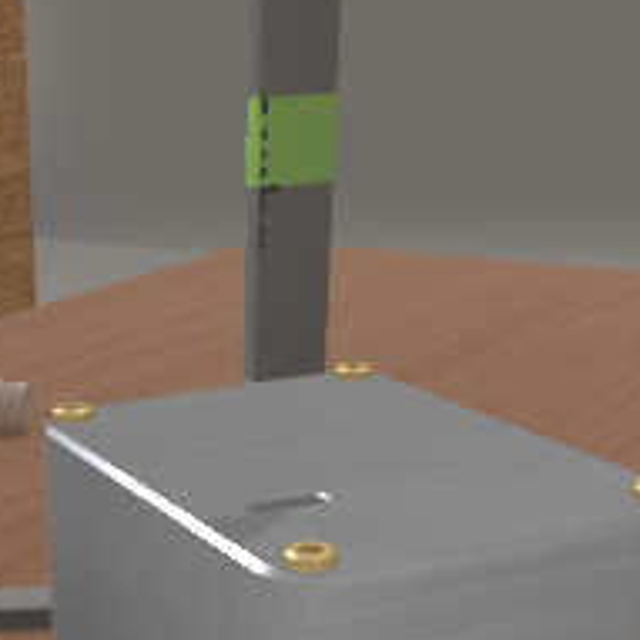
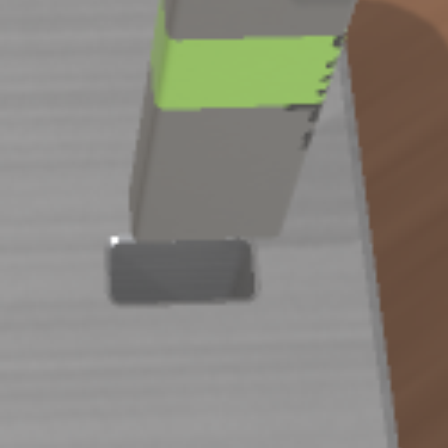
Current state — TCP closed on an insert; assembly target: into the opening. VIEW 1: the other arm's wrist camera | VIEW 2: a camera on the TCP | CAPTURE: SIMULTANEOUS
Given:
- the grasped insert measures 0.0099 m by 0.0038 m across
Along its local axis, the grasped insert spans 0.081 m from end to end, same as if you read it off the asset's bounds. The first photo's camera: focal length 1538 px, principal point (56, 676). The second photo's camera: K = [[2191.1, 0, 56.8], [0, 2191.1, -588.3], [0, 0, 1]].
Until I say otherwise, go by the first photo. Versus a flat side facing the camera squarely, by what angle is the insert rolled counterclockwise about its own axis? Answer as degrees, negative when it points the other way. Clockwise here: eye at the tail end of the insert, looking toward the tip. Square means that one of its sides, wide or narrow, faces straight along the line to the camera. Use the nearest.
30

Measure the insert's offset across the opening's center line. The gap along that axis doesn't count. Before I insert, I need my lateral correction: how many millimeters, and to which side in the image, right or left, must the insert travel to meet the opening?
1 mm, right

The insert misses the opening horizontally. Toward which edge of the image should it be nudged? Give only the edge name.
right

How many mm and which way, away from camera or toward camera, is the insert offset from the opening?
1 mm away from the camera.

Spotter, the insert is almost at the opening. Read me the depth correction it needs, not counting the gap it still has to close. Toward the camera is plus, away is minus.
+1 mm
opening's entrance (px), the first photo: (287, 501)
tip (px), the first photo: (284, 374)
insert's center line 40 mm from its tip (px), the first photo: (294, 19)
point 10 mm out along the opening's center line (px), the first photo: (289, 424)
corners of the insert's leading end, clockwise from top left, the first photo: (240, 375), (311, 366), (327, 372), (256, 382)
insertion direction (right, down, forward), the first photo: [0.04, 0.91, 0.42]
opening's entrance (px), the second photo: (182, 268)
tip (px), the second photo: (205, 210)
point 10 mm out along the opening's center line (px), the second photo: (194, 220)
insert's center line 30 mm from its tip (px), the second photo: (250, 21)
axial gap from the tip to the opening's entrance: 16 mm
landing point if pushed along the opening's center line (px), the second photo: (185, 288)
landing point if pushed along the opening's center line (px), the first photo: (281, 498)
